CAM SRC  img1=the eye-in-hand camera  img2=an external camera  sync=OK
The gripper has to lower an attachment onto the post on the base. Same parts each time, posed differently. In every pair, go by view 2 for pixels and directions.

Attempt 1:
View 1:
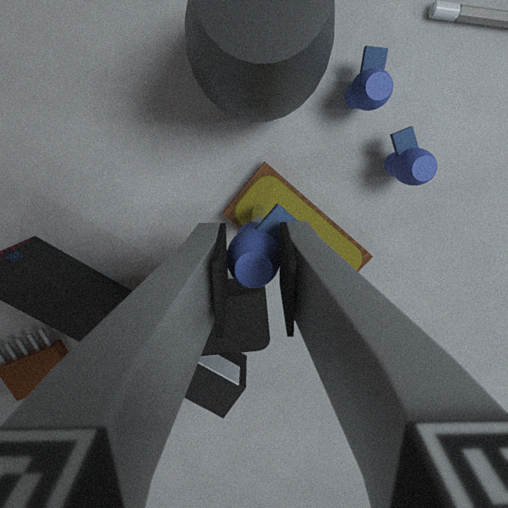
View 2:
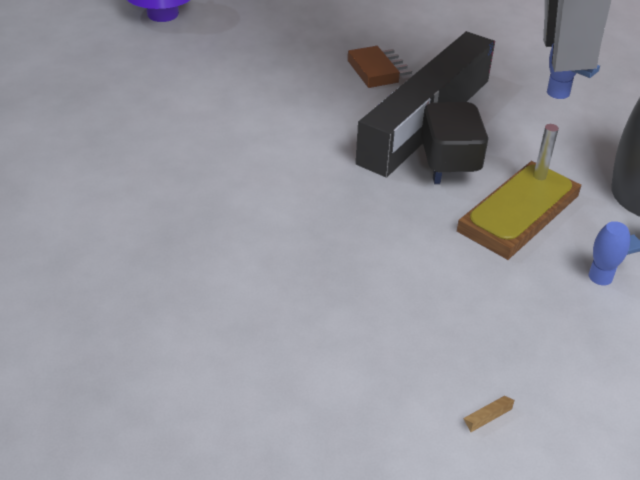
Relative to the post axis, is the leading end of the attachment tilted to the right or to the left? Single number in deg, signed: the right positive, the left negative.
1
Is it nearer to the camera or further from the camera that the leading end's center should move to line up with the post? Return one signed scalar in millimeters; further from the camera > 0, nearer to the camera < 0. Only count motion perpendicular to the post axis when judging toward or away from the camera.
-2.7
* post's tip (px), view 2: (551, 127)
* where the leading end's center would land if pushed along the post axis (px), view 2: (550, 124)
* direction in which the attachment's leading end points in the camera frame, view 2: [0.01, 0.74, 0.67]

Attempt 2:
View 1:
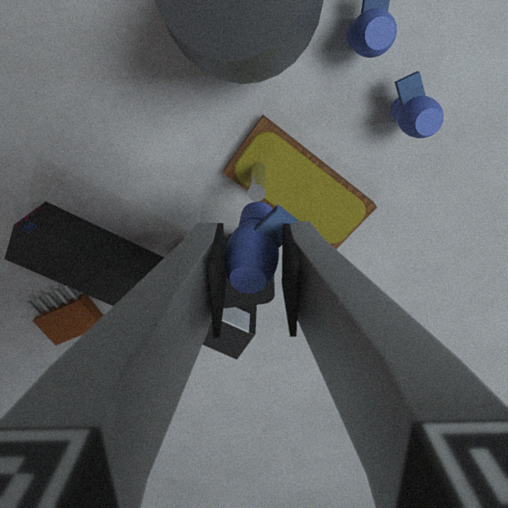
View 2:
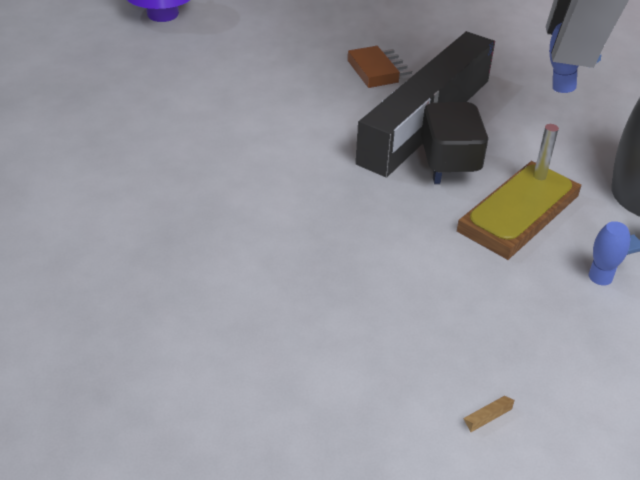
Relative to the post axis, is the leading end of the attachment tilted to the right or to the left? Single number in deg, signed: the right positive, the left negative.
10
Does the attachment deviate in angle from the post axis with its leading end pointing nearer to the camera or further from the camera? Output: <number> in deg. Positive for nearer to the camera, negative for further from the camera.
1
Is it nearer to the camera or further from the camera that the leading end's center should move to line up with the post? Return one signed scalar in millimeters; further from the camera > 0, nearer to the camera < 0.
1.1
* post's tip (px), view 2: (551, 127)
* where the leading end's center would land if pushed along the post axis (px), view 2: (554, 129)
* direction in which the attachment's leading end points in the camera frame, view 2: [0.13, 0.79, 0.60]

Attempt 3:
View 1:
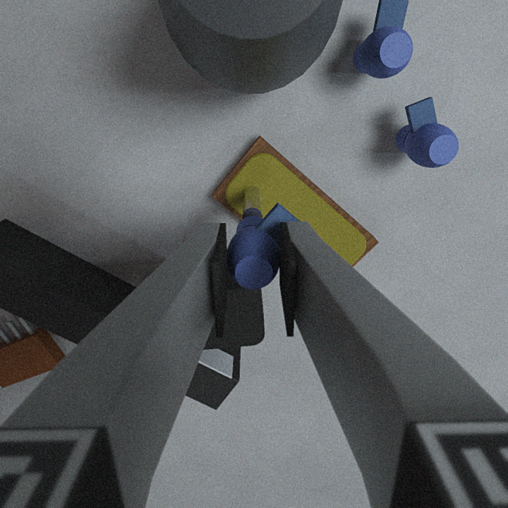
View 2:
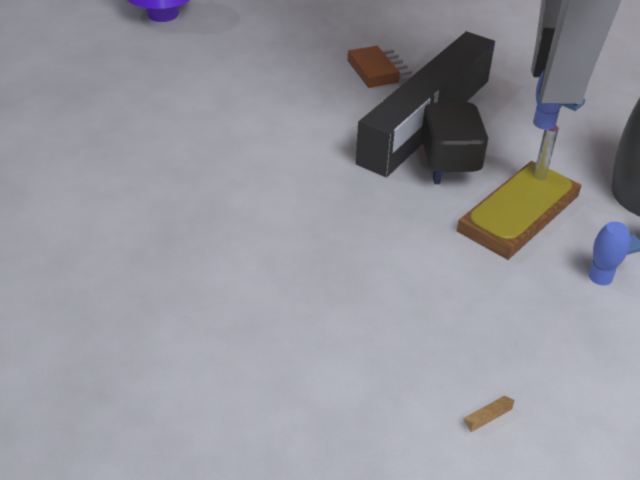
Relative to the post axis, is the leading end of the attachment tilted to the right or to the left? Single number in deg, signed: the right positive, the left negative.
0
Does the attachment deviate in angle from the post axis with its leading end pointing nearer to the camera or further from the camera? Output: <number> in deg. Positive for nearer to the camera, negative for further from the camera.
0
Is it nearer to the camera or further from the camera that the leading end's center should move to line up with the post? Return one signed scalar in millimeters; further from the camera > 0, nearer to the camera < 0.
1.6
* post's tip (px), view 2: (551, 127)
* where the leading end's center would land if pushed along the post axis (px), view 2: (543, 127)
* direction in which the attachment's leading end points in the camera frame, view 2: [-0.02, 0.74, 0.67]

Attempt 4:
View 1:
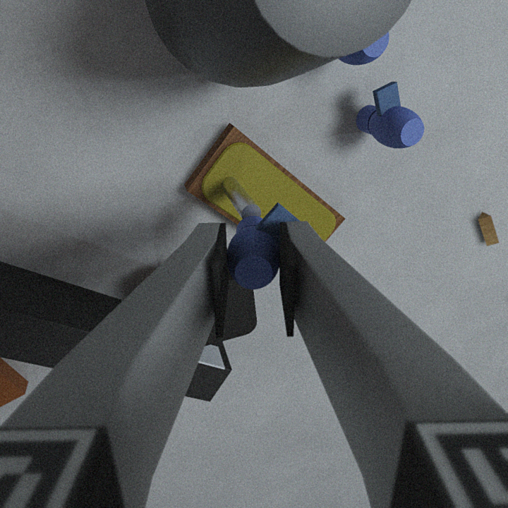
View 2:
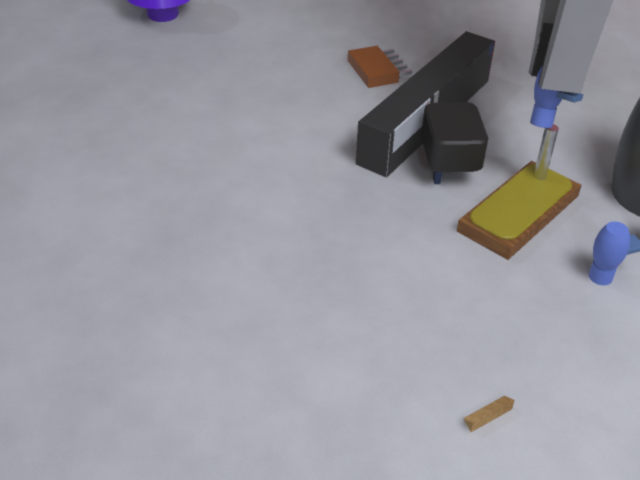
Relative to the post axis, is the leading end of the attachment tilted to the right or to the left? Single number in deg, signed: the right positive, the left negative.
0
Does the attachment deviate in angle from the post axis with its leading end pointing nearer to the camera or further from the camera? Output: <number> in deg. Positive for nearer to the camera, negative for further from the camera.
17
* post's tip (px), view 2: (551, 127)
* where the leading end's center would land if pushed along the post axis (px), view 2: (540, 127)
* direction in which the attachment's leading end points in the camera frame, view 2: [-0.12, 0.89, 0.44]

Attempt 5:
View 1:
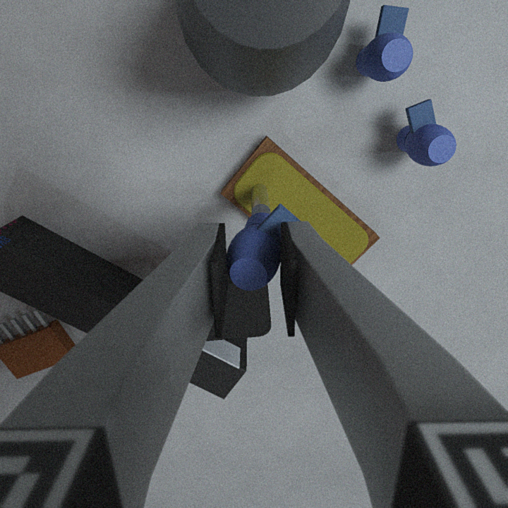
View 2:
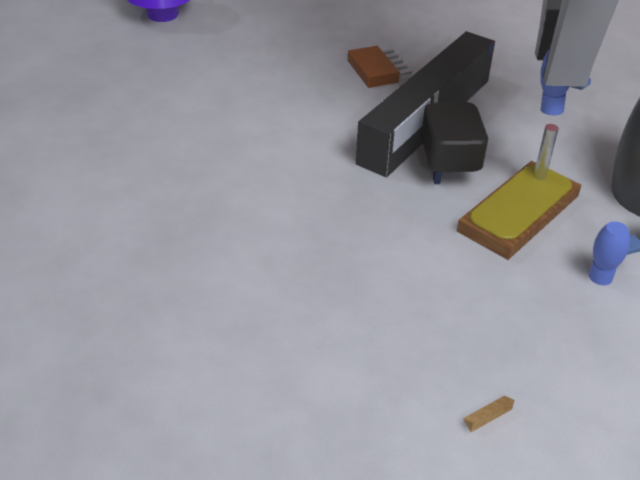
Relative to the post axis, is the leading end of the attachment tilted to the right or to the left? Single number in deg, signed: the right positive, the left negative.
6
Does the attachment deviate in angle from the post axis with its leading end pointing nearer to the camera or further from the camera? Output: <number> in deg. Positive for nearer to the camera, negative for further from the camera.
7
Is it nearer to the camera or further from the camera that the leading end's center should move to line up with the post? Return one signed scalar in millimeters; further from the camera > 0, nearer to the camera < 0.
1.0
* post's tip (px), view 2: (551, 127)
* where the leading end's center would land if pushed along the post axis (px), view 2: (547, 127)
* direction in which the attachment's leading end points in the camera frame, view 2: [0.04, 0.83, 0.55]
